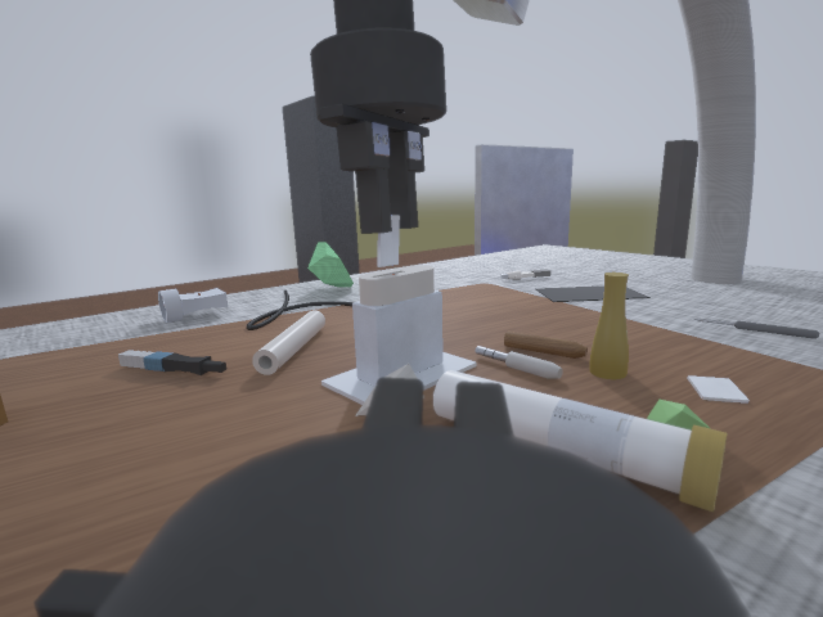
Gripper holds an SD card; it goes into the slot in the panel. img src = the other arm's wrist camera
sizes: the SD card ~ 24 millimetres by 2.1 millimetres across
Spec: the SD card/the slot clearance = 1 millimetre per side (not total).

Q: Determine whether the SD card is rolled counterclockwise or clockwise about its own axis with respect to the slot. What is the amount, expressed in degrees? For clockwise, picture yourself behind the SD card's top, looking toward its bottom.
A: Counterclockwise, 20 degrees

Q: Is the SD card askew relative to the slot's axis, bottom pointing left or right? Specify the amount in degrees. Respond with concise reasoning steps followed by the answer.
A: Bottom at (388, 265)
20 mm back along its center line: (388, 234)
If it were straight, that would be at (386, 234)
The difference has a component of 2.1 px right
At about 1.58 px/mm, that's 2.1 / 1.58 = 1.3 mm
Its top leans asin(1.3 / 20) = 4° that way, so its bottom points left
=> Left, 4 degrees

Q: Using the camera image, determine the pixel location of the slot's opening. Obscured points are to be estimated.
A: (388, 273)

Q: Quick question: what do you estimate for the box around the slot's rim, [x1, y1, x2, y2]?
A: [370, 270, 405, 277]

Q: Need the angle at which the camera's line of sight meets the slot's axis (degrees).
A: 80 degrees

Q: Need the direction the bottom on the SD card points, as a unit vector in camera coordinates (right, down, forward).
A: [-0.04, 0.98, 0.20]

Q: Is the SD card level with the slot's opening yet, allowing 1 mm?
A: No

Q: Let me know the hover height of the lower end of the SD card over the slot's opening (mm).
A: 4.8 mm

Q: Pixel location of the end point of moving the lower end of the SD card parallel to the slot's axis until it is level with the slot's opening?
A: (388, 272)

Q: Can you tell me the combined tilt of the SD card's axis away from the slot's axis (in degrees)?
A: 5 degrees
